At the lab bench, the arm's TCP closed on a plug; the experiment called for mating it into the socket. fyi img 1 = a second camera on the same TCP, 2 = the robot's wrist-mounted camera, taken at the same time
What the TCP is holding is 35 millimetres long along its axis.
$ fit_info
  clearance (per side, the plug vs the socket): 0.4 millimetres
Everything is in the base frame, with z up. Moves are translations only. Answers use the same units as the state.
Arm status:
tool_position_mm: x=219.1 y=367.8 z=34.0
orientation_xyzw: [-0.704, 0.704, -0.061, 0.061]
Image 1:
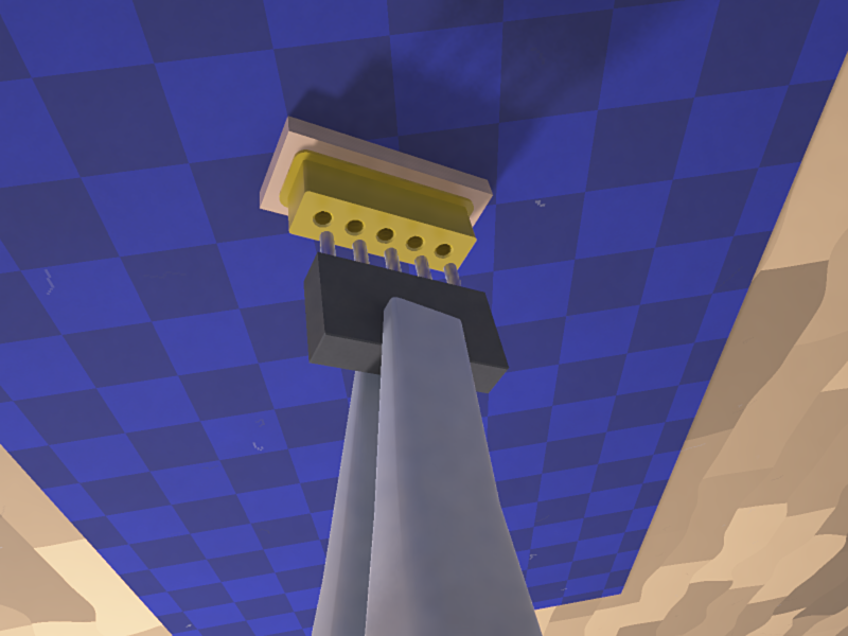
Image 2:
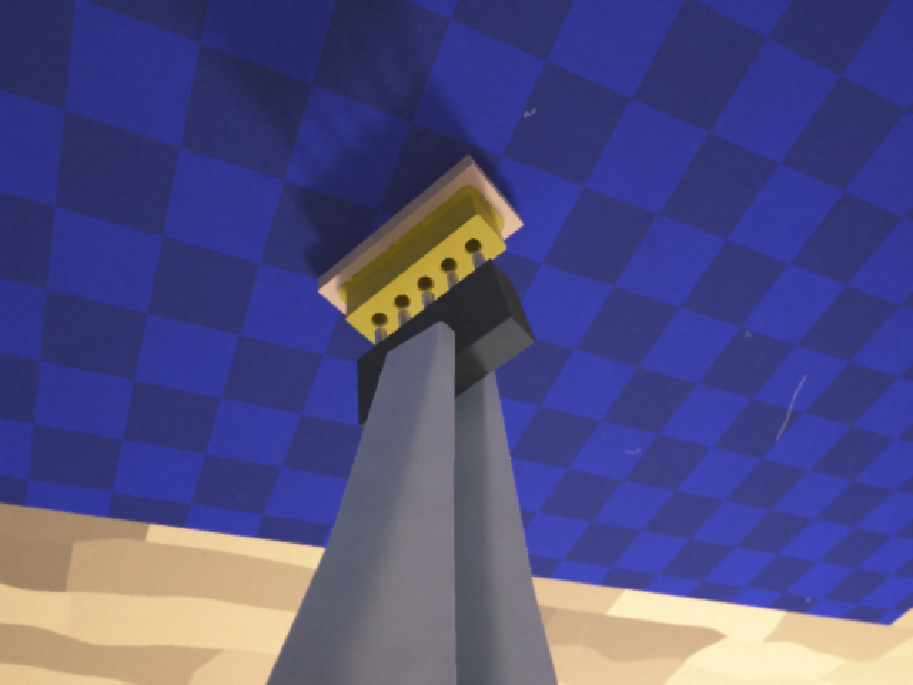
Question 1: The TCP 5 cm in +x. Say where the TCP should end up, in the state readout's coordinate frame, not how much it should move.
x=269.1 y=367.8 z=34.0

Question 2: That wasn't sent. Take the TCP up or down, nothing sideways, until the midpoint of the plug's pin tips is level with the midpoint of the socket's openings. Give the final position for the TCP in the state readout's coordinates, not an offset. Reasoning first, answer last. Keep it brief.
Now at x=219.1 y=367.8 z=34.0
Move by x=0.0 y=0.0 z=-6.4
x: 219.1 + 0.0 = 219.1
y: 367.8 + 0.0 = 367.8
z: 34.0 - 6.4 = 27.6
So: x=219.1 y=367.8 z=27.6
